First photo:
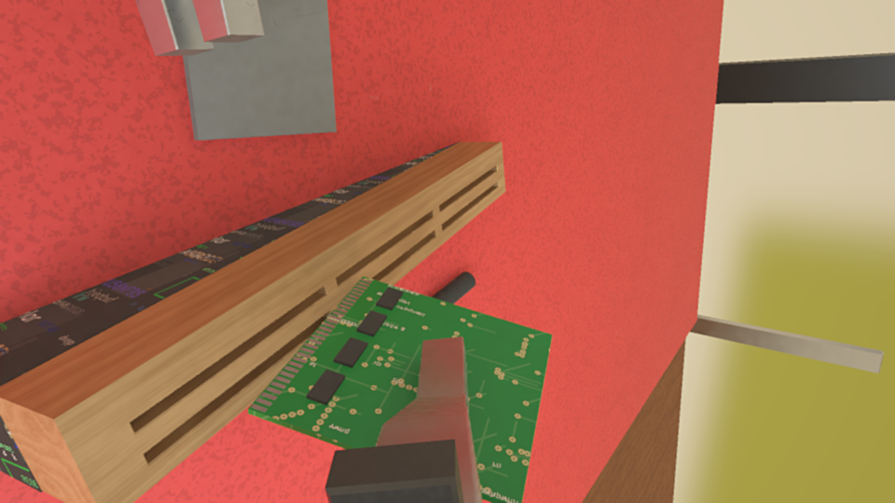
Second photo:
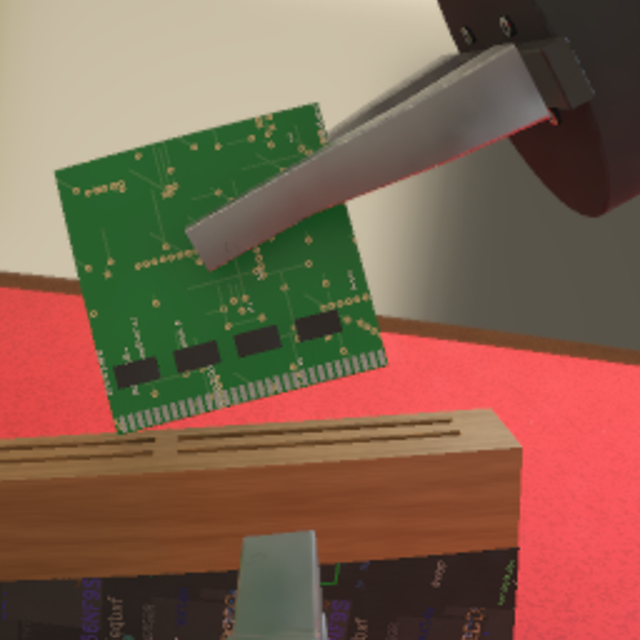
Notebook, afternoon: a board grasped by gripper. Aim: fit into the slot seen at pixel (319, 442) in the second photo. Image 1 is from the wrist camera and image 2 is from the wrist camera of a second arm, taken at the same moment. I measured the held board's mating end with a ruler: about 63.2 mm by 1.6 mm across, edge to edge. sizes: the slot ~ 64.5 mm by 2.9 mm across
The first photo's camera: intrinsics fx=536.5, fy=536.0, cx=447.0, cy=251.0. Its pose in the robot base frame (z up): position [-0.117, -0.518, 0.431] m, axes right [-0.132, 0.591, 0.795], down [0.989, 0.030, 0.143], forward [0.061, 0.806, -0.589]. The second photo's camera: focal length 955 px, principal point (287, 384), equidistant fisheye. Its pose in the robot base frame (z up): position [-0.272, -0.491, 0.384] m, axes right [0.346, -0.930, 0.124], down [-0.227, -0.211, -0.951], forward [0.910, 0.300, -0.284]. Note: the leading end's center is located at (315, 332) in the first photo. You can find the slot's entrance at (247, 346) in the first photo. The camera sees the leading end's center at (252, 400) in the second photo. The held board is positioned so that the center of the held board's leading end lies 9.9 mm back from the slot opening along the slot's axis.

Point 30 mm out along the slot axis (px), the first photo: (339, 366)
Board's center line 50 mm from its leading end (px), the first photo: (490, 390)
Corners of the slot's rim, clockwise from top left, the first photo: (131, 422), (325, 286), (327, 294), (135, 433)
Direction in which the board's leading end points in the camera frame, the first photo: [-0.95, -0.28, 0.16]
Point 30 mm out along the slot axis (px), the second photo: (314, 312)
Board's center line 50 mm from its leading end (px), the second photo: (198, 188)
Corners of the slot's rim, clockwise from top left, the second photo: (177, 449), (457, 430), (460, 434), (176, 453)
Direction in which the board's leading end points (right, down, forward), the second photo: [0.25, 0.97, -0.01]
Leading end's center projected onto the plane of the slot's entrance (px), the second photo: (255, 442)
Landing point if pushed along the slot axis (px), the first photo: (288, 327)
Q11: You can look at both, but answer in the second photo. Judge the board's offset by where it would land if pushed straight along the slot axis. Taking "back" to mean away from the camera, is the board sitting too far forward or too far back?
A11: too far back
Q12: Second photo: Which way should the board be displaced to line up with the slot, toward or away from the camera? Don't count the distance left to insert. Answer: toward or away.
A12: toward
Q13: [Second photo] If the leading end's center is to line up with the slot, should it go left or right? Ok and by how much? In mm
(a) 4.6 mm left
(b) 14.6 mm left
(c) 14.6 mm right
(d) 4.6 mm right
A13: c
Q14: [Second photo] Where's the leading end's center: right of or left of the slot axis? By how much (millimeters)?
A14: Left, 14.6 mm
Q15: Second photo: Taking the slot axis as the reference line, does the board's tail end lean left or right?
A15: Left
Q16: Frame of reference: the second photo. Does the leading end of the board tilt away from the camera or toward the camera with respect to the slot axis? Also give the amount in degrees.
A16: Toward, 17.6 degrees
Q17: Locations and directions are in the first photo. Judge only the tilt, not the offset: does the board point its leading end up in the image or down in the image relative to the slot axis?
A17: Up
